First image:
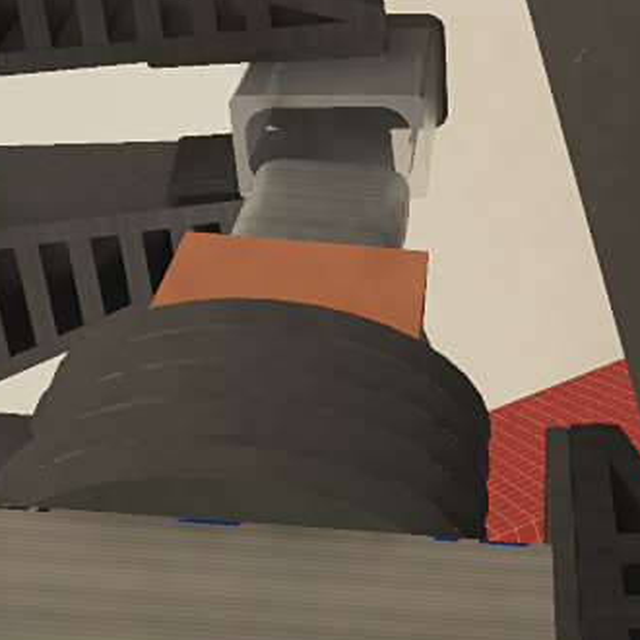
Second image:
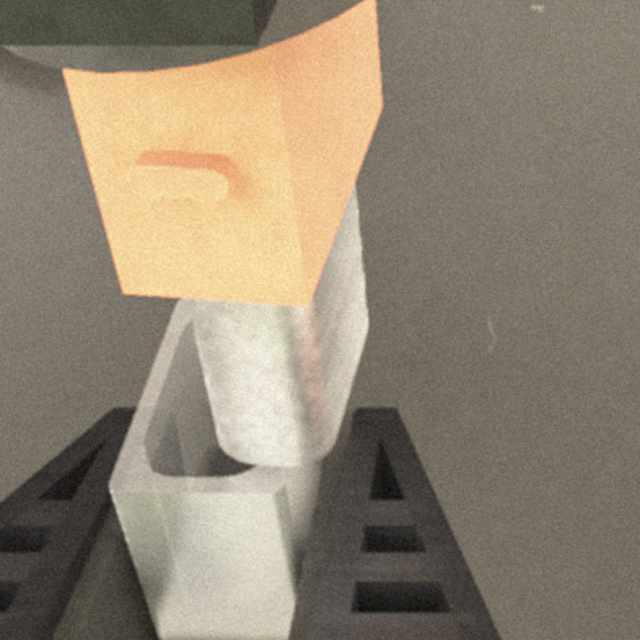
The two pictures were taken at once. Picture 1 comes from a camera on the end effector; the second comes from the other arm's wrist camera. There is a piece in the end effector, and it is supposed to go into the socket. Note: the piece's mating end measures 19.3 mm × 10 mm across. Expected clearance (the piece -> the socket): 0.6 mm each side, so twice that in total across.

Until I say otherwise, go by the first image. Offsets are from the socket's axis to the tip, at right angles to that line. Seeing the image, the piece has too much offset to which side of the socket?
The right

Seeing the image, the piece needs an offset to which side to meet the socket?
The left

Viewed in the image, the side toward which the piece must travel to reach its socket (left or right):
Left

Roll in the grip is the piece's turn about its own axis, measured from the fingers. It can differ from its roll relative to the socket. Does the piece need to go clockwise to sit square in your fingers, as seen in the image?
No

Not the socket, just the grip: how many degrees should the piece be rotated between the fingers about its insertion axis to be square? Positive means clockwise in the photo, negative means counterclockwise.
-6°

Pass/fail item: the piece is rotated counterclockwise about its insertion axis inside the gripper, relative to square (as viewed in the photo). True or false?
False

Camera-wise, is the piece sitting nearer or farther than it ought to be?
farther

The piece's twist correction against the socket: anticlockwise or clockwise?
The twist correction is anticlockwise.

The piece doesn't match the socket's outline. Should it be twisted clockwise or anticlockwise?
anticlockwise

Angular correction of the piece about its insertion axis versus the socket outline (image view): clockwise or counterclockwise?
counterclockwise
